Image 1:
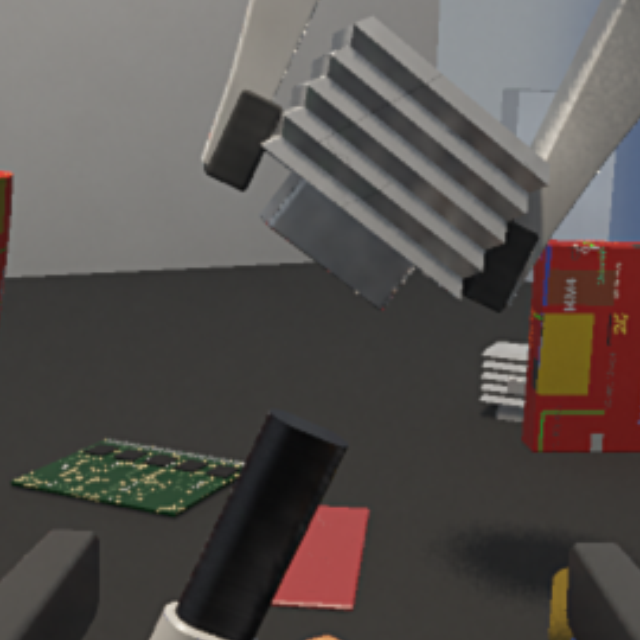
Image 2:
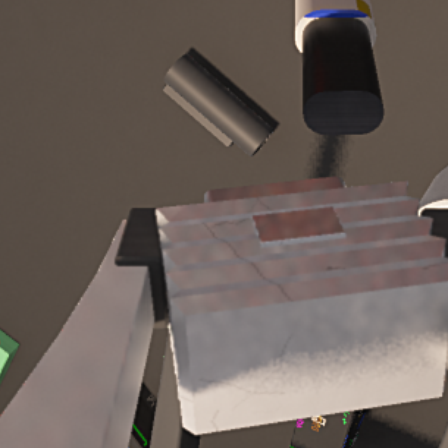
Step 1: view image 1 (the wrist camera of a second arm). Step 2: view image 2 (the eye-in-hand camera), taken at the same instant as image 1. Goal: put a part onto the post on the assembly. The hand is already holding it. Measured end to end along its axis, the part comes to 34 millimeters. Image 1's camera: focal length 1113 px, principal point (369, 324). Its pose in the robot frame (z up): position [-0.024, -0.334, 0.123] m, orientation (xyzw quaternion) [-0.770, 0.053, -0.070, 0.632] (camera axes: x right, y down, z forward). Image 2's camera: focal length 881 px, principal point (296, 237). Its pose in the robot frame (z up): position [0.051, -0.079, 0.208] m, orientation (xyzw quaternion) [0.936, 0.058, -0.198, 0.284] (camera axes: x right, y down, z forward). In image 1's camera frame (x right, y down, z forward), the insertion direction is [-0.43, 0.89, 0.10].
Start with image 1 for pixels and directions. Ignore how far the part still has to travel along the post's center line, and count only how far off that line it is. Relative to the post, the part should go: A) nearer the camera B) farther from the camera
B

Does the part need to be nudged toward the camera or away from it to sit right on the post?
Away from it

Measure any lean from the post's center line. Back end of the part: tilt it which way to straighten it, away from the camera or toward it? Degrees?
Toward the camera, 3°

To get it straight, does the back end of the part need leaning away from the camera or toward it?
Toward the camera

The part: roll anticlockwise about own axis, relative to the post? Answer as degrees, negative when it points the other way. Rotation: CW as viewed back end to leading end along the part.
-1

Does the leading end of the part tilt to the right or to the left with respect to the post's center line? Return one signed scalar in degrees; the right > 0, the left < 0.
-12

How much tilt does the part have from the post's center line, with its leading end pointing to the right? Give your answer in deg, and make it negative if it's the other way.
-12
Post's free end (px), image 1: (309, 427)
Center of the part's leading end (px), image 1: (318, 262)
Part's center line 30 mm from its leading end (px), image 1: (432, 112)
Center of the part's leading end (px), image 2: (275, 225)
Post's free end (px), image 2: (343, 113)
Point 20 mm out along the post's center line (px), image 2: (348, 165)
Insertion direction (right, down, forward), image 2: [0.00, -0.55, 0.83]
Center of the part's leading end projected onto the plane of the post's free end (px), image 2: (277, 148)
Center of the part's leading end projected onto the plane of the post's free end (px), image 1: (247, 411)

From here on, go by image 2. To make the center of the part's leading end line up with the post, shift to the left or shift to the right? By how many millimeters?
Right, 12.5 mm

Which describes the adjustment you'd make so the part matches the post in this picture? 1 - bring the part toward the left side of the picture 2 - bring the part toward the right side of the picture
2
